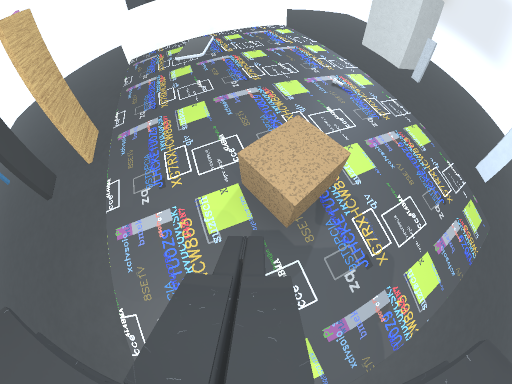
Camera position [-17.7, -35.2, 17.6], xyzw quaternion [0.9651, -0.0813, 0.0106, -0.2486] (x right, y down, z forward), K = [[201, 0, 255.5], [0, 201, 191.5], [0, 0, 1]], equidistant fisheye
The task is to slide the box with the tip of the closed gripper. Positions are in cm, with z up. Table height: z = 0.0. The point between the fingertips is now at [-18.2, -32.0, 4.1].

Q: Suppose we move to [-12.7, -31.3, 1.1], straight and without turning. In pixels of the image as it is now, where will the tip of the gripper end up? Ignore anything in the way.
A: [310, 236]

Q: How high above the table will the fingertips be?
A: 1.1 cm

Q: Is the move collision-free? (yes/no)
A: yes

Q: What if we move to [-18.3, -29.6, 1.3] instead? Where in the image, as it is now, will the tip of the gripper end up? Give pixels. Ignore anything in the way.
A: [242, 228]

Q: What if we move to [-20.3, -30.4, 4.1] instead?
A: [212, 230]

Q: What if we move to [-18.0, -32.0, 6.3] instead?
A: [247, 238]
